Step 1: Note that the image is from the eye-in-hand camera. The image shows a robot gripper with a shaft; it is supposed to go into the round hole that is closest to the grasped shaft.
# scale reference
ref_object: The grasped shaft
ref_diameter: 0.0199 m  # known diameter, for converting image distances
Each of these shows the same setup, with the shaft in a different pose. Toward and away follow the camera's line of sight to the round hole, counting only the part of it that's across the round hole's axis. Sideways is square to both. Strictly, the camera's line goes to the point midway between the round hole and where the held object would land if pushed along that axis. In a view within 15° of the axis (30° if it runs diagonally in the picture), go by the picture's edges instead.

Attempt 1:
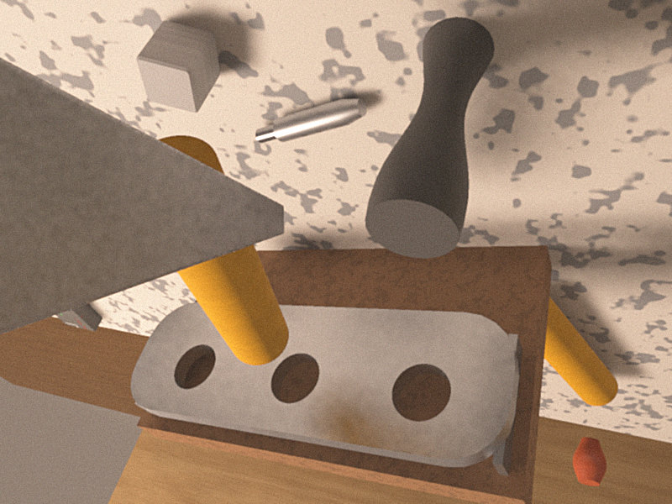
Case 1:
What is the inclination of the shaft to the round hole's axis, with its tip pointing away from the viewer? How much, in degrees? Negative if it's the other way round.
19

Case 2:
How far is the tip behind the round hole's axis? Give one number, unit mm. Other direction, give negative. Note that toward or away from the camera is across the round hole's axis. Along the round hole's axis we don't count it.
-2.4

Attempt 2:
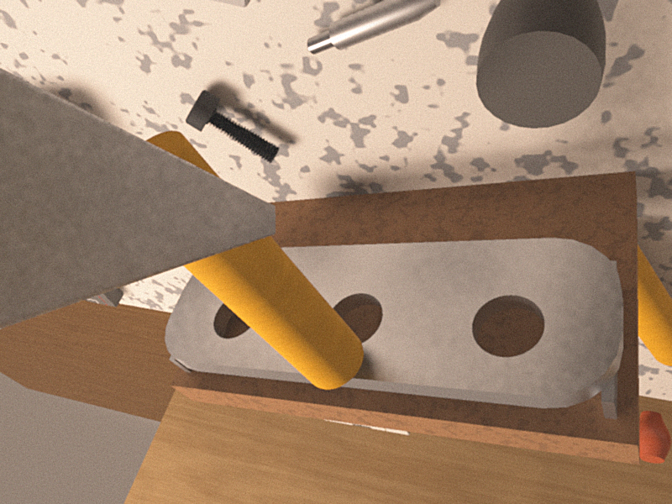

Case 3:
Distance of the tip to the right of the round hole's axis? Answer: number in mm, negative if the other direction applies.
-13.0

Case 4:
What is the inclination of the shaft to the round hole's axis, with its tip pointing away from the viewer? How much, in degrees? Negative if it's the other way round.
-2

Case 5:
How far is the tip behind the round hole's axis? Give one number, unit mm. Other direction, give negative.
-10.9

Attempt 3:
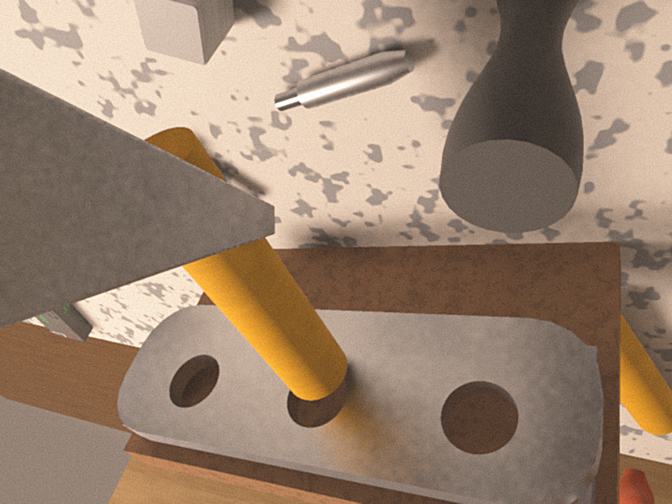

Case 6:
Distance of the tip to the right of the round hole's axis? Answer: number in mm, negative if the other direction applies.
5.3

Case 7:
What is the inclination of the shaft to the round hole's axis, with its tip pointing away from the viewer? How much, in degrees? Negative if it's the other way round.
-1

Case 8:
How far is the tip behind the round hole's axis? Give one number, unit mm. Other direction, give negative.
3.8

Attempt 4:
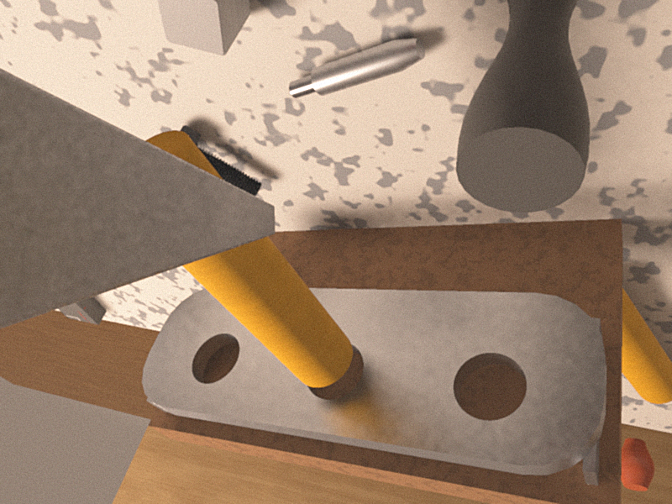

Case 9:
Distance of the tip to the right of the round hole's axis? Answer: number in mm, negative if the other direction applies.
0.0

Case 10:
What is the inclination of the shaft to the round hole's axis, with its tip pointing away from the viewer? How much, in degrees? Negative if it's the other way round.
0

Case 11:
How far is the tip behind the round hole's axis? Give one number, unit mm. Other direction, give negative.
0.0

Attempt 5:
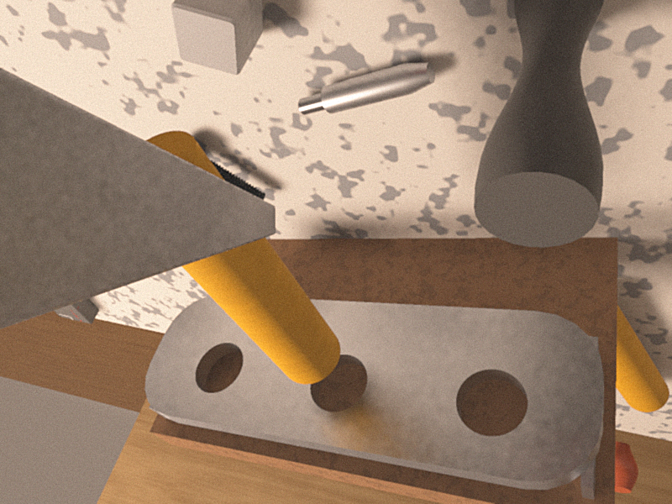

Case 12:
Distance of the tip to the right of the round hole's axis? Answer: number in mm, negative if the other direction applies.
-0.7

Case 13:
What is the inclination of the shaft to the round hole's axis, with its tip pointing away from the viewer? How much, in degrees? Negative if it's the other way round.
2

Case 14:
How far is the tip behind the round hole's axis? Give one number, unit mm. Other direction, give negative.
4.8
